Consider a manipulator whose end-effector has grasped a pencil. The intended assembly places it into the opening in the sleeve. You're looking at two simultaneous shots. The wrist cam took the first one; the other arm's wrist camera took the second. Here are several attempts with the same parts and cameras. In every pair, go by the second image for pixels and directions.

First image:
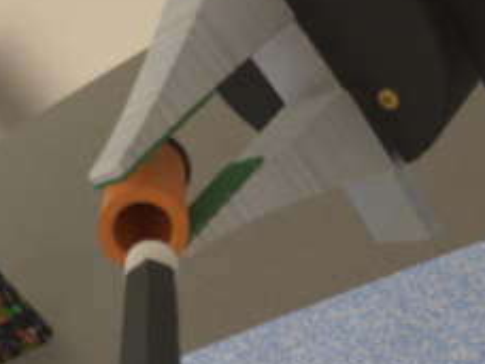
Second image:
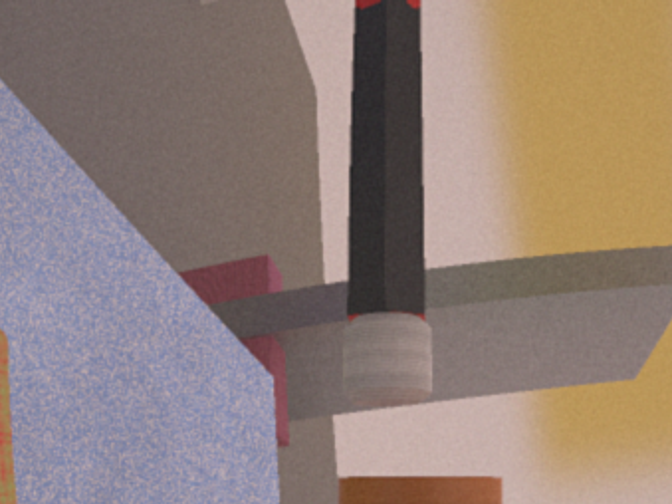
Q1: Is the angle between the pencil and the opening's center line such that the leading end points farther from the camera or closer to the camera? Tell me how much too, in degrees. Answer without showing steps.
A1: 1.0° farther
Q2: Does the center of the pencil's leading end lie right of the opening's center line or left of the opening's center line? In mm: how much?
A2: 3 mm left
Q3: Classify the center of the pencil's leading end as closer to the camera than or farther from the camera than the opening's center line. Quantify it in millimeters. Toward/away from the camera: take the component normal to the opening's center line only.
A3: 0 mm
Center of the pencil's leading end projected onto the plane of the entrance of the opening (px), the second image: (387,477)

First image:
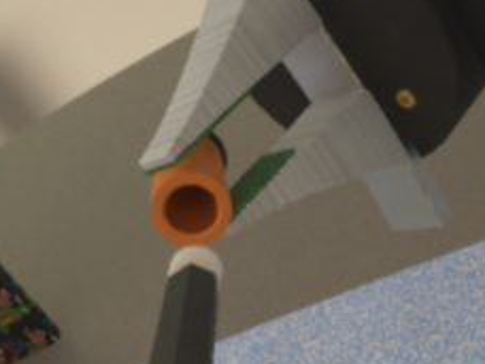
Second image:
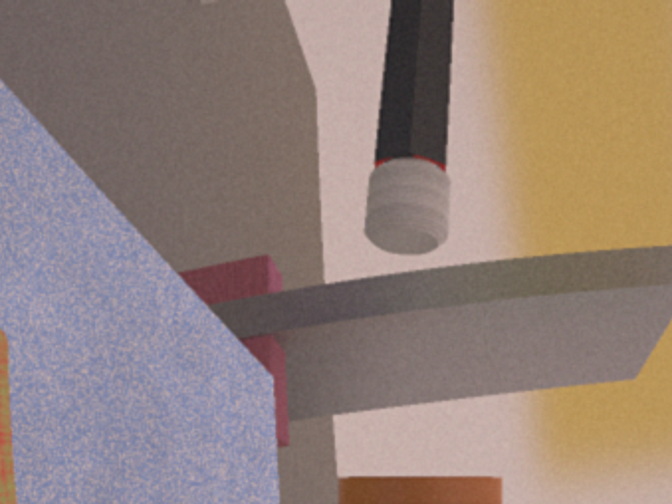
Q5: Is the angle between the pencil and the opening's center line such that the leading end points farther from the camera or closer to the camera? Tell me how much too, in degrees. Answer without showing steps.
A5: 3.3° closer
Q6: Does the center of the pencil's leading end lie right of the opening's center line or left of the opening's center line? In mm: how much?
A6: 2 mm left
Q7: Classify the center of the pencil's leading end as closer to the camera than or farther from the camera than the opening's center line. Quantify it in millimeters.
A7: 1 mm farther
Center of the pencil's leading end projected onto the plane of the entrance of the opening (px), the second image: (404,477)

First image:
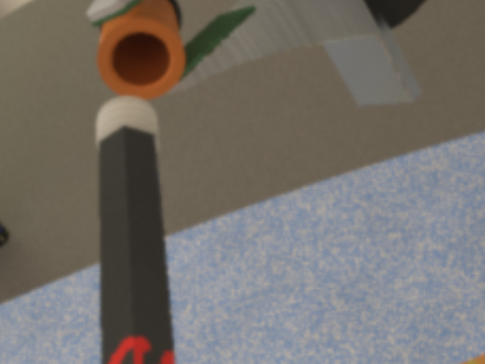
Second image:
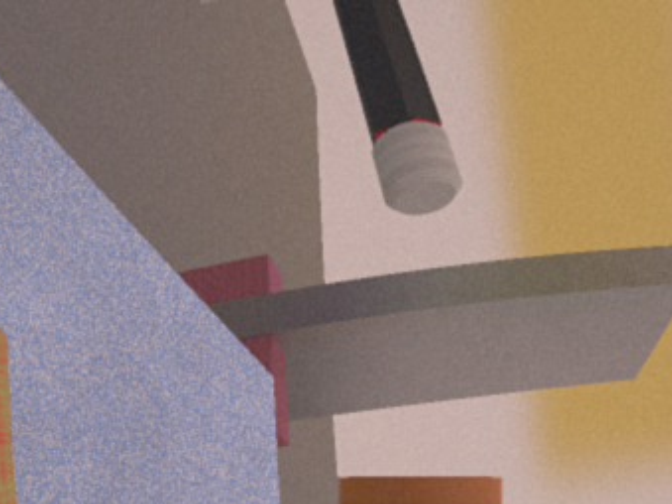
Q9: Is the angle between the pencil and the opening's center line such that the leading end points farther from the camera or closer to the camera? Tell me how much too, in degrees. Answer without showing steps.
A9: 7.0° closer
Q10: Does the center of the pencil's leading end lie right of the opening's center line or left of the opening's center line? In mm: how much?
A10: 1 mm right
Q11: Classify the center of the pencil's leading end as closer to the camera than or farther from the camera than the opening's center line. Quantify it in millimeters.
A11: 2 mm farther
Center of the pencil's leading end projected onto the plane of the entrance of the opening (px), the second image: (426,478)

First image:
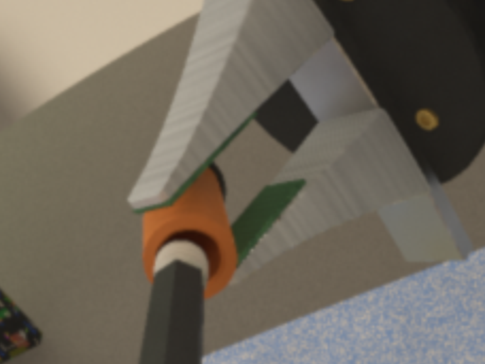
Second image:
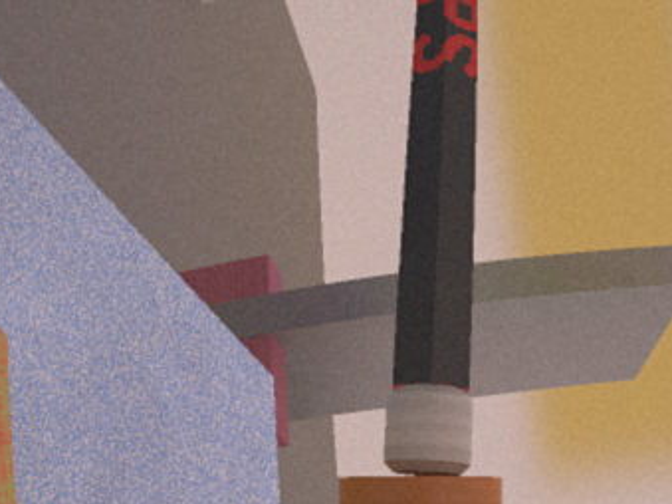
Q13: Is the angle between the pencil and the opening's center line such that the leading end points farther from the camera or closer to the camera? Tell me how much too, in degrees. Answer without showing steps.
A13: 3.2° closer
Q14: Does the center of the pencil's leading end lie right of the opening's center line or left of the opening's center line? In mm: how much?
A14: 1 mm right
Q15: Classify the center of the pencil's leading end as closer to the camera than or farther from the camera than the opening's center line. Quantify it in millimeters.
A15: 1 mm farther
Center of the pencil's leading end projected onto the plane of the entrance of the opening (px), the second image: (426,477)

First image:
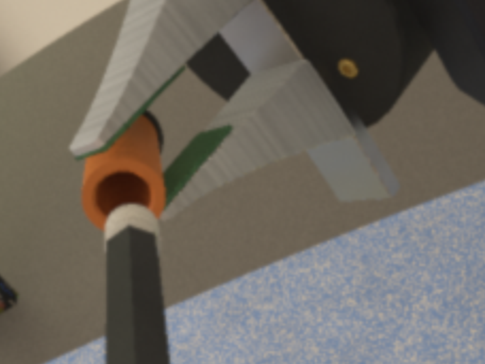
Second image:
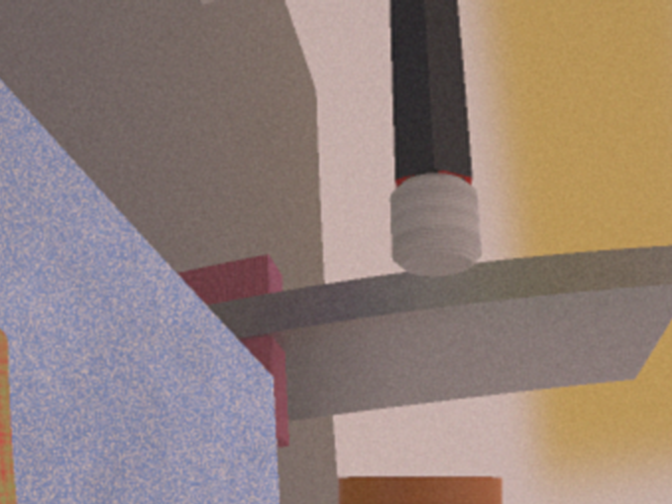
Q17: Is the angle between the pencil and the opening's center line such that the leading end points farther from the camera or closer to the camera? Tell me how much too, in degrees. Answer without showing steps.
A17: 0.8° closer
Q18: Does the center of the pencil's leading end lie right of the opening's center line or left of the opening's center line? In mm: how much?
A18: 2 mm right
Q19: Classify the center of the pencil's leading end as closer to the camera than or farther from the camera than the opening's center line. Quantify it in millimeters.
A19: 3 mm closer
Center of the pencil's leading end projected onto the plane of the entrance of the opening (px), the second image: (438,477)

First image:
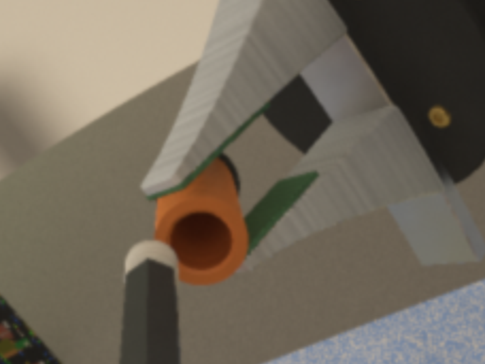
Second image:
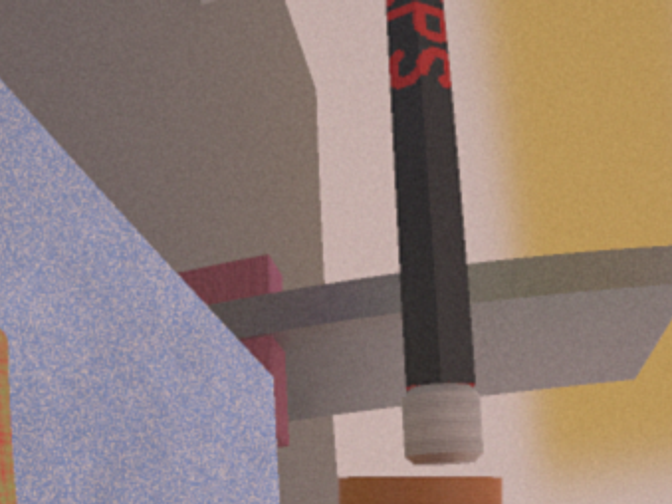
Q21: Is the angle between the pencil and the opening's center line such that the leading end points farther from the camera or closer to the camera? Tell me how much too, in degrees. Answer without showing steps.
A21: 0.2° closer
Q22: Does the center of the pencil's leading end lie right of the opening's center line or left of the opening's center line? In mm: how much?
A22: 3 mm right
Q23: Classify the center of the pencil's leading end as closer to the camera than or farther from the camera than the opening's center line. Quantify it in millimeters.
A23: 9 mm farther
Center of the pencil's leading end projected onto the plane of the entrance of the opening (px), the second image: (444,478)
